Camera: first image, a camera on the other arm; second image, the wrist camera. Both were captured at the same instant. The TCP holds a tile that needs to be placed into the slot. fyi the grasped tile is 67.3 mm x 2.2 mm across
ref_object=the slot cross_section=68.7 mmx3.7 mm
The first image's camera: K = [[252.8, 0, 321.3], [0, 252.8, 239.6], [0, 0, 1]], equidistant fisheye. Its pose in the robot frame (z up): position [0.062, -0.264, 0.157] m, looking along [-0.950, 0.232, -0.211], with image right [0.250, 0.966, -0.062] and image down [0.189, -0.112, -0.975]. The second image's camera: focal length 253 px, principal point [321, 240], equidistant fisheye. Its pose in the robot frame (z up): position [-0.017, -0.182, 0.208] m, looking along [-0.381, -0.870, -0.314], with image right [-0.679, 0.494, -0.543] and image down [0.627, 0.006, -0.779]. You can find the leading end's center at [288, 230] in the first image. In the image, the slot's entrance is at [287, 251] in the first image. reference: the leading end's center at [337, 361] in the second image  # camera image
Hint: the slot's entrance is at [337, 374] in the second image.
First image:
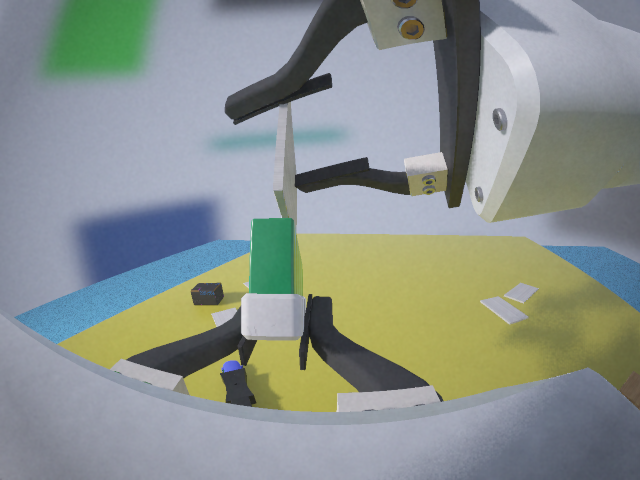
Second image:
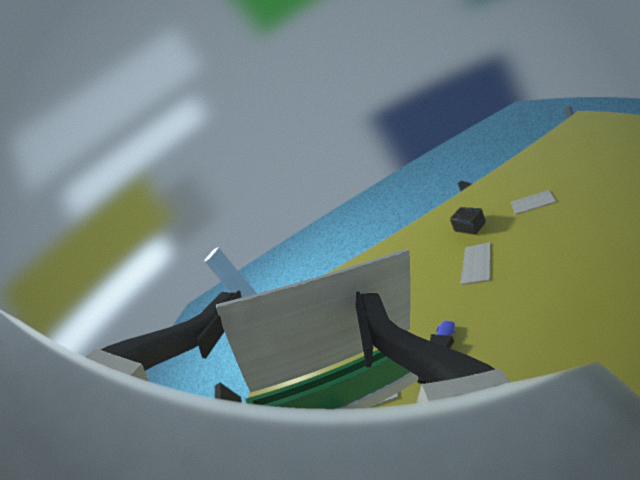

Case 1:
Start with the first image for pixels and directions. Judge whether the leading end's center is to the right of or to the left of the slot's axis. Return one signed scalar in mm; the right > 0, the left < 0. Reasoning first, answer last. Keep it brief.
Leading end at [288, 230], slot at [287, 251]
Gap along the axis ≈ 7.6 mm
Pushed straight in, it lands at [288, 251]
Its miss has a component of 1.5 px to the right
Scale that way ≈ 2.91 px/mm
Offset = 1.5 / 2.91 = 0.5 mm
Final answer: 0.5
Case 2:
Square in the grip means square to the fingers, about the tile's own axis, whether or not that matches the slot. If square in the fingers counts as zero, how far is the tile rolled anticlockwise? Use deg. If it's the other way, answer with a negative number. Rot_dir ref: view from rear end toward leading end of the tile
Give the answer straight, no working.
25
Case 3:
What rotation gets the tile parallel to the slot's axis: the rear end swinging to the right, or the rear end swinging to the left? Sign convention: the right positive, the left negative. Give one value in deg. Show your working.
Leading end at [288, 230]
30 mm back along its center line: [290, 157]
If it were straight, that would be at [290, 157]
The difference has a component of 0.4 px to the right
At about 2.54 px/mm, that's 0.4 / 2.54 = 0.2 mm
Its rear end leans asin(0.2 / 30) = 0° that way
Final answer: 0
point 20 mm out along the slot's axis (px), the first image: [288, 197]
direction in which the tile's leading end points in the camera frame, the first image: [0.02, 0.97, -0.23]
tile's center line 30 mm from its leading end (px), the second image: [326, 291]
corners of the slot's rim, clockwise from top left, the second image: [252, 400], [405, 339], [410, 343], [254, 407]
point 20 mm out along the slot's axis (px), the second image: [331, 335]
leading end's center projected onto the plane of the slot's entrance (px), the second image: [339, 375]
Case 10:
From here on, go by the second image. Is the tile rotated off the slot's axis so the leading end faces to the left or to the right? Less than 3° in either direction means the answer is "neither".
neither
